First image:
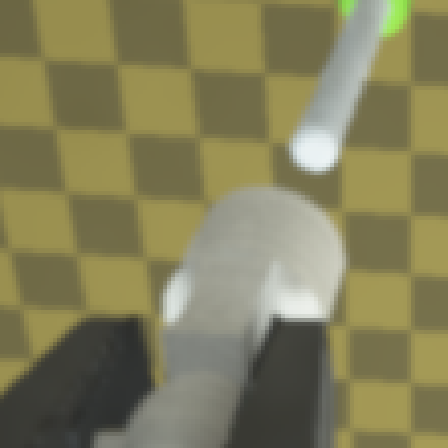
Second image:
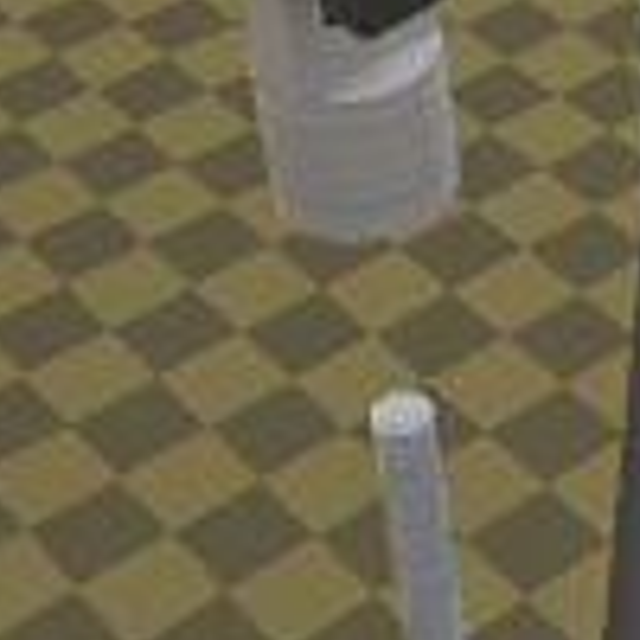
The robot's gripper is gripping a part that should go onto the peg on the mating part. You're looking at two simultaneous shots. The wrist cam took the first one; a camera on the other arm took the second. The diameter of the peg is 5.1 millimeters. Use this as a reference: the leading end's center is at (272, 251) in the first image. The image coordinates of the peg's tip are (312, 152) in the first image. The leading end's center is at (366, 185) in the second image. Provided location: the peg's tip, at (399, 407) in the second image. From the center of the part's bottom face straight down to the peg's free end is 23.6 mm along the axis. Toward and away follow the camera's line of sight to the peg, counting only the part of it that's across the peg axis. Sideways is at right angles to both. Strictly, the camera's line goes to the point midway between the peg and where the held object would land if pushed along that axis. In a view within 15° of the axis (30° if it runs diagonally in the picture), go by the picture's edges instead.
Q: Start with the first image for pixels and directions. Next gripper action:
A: It's lined up and straight, so slide it straight on.
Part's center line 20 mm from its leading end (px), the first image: (226, 362)
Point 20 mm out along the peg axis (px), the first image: (279, 233)
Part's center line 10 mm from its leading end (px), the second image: (350, 80)
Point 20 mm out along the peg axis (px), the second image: (371, 221)
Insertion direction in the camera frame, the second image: [0.02, 0.83, 0.56]
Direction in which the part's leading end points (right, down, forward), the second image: [0.02, 0.83, 0.56]
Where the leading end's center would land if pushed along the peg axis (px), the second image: (400, 407)
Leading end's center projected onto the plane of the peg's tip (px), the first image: (312, 152)

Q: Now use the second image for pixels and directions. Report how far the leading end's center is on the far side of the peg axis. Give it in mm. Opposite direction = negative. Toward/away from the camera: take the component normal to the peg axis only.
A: 0.0

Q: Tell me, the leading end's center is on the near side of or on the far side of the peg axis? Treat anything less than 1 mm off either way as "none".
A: none
